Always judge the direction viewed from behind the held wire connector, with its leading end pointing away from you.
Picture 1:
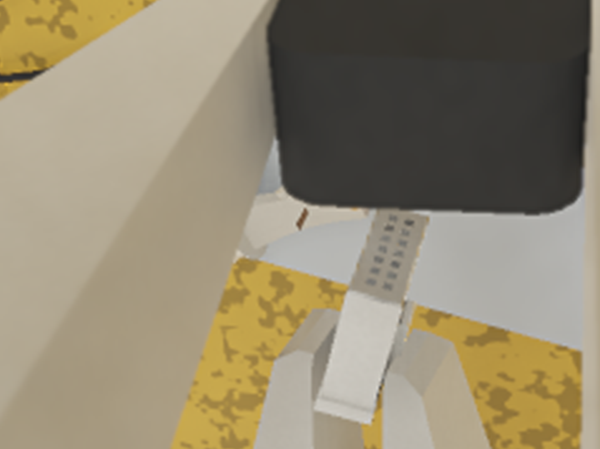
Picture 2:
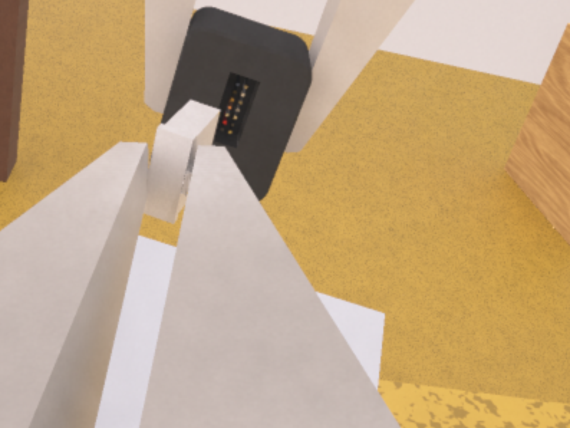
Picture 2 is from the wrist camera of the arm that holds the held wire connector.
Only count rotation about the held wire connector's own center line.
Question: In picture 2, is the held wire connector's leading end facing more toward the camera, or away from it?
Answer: away
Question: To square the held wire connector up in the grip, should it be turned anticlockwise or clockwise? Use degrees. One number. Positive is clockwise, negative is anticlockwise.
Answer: -12
